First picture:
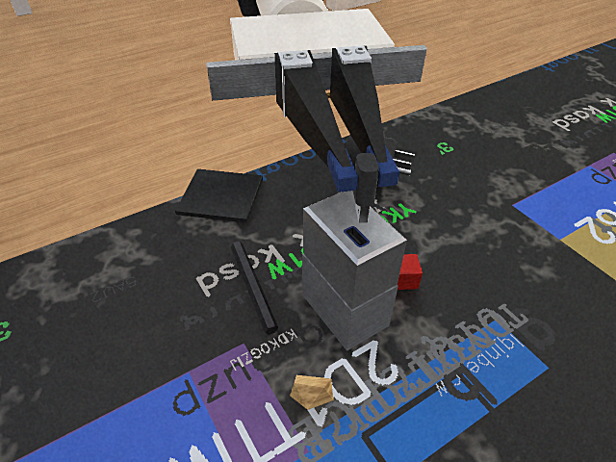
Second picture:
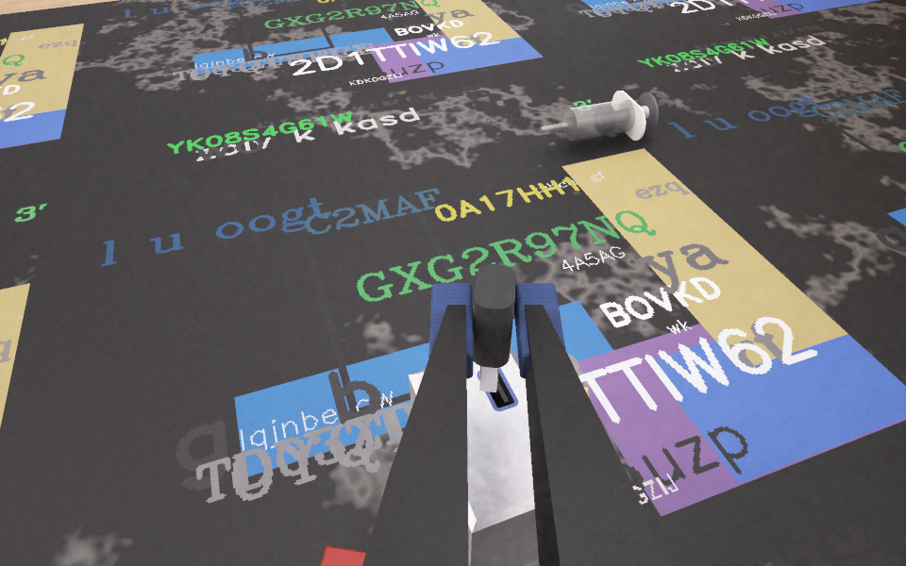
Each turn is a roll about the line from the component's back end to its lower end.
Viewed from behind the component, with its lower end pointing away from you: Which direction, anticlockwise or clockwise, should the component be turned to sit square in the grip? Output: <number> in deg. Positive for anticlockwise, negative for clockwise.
7
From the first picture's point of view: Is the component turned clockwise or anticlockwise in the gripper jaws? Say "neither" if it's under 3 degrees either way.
clockwise
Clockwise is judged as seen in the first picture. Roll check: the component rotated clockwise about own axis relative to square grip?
yes
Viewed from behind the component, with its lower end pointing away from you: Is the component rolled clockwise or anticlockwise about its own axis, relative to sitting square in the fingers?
clockwise
